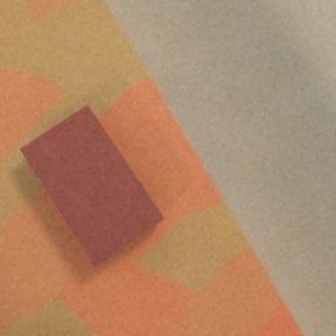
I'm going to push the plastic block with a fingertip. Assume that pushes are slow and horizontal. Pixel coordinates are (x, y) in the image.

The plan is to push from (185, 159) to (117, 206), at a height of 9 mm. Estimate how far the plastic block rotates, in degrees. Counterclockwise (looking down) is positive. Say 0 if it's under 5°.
-26
